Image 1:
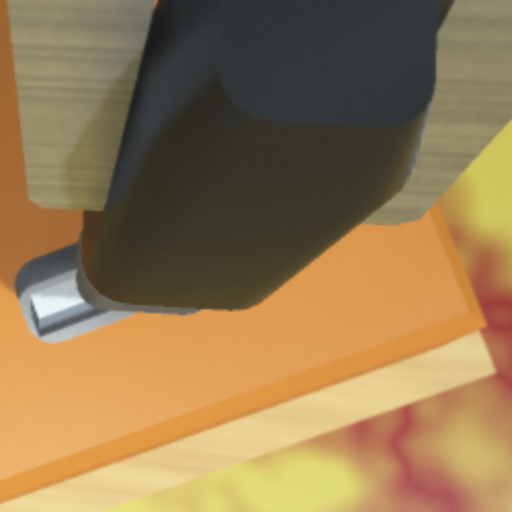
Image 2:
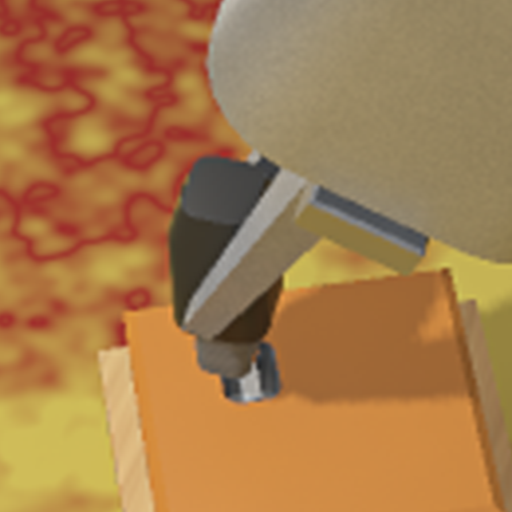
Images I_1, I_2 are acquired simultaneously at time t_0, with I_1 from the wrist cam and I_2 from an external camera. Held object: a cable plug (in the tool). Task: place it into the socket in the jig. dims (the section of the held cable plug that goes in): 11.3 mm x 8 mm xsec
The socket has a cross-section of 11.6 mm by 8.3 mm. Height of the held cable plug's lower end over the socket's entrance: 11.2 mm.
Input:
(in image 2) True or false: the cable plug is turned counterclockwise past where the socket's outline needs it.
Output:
False
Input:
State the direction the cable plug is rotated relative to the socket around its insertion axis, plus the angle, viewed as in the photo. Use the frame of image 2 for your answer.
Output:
clockwise, 23°
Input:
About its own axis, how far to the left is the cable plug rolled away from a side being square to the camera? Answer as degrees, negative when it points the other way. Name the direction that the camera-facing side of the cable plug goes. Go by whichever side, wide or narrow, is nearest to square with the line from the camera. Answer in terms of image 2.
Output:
+17
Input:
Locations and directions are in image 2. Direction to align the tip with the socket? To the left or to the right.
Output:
right
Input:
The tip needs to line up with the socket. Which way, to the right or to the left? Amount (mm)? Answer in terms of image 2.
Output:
right, 2.1 mm
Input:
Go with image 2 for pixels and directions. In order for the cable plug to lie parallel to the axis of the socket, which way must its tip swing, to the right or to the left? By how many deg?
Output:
right, 1°
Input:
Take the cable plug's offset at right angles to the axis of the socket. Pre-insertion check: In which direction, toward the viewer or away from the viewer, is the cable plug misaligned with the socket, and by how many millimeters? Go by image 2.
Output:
Toward the viewer, 4.4 mm
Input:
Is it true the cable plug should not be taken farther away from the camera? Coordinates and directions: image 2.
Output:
No
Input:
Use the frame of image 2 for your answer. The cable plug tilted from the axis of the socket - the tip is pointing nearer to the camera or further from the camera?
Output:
further
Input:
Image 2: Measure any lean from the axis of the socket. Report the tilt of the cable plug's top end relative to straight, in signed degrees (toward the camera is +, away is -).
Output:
+9°
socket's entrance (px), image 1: [80, 287]
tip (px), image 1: [144, 266]
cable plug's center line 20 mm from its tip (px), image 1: [218, 170]
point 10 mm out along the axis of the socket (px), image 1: [84, 261]
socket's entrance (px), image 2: [249, 371]
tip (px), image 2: [231, 343]
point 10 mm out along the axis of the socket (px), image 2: [244, 324]
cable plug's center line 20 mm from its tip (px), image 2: [227, 264]
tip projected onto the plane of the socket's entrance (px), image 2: [236, 396]
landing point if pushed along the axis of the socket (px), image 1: [133, 294]
